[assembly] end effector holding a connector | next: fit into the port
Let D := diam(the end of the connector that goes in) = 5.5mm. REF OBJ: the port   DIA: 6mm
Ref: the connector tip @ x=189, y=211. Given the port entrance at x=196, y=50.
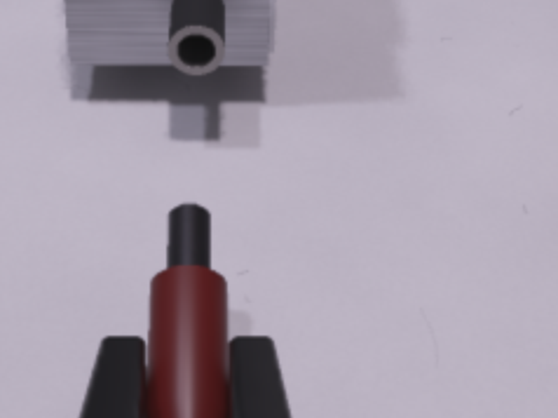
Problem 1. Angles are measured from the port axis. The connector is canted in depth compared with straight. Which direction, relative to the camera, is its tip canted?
Toward the camera

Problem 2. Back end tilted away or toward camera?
away

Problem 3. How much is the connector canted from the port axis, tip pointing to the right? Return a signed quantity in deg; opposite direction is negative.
-1

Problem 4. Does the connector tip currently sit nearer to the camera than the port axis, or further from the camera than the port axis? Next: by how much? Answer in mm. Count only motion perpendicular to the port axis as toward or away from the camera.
0.6 mm further

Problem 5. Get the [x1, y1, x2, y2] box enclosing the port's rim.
[176, 33, 215, 67]

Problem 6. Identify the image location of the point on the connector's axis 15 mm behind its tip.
x=188, y=314

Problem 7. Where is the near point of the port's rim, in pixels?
x=197, y=33

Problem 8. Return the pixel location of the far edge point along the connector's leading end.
x=189, y=220

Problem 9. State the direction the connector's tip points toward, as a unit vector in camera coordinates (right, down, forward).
[0.00, -0.81, 0.58]

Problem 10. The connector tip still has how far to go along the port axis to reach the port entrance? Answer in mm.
36.9 mm

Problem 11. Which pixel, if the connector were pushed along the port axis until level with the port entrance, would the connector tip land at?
x=196, y=54

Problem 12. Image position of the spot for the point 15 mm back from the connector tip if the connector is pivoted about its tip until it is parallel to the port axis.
x=186, y=294

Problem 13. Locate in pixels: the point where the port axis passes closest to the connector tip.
x=189, y=207
